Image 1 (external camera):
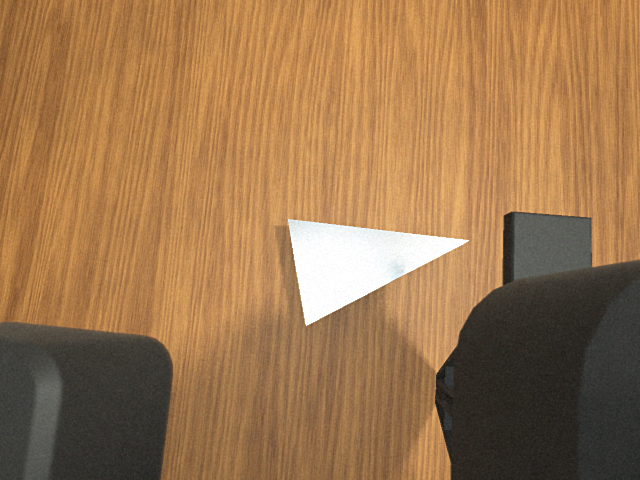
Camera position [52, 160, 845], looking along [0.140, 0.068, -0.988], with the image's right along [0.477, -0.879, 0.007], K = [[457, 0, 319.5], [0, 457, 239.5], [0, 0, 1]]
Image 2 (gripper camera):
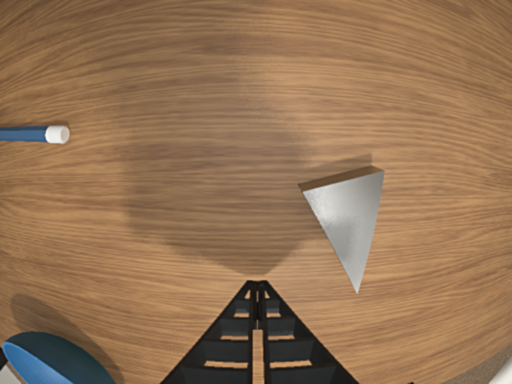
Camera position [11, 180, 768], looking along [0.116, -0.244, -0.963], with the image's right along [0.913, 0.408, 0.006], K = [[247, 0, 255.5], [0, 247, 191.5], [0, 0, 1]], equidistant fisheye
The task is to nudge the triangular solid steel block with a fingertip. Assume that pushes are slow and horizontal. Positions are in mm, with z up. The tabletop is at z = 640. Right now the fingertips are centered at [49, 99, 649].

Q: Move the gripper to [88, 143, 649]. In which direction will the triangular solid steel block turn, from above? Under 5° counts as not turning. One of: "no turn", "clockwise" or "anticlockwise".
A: anticlockwise

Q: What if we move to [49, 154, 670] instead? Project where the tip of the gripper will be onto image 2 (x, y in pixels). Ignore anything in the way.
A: [309, 217]

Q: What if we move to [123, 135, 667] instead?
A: [398, 288]
